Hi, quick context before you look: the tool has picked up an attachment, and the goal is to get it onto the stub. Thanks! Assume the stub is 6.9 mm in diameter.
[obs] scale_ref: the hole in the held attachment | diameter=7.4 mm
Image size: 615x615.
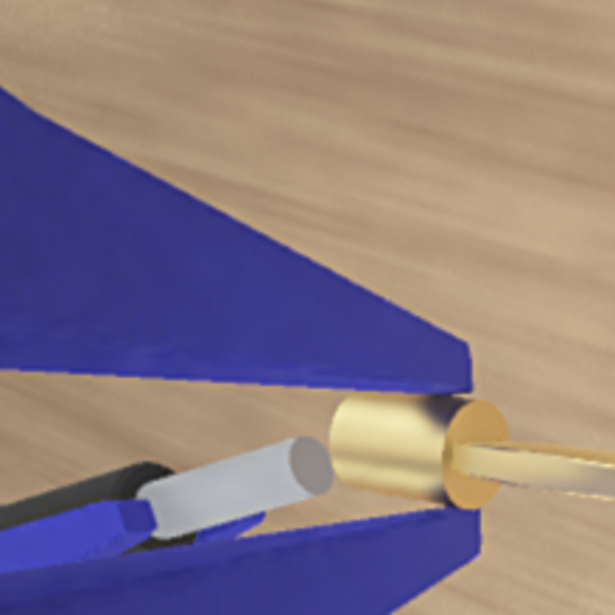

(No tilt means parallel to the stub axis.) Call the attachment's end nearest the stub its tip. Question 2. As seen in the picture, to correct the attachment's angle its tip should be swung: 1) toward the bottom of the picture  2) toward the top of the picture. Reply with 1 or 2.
1

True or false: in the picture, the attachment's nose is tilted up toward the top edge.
True

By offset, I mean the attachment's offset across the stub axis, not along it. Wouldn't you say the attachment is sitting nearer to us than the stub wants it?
Yes

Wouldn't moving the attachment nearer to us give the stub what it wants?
No

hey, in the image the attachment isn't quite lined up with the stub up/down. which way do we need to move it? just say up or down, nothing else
down

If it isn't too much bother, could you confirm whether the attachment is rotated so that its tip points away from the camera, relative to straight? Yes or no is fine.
Yes

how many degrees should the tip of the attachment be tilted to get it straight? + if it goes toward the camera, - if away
+9.0°
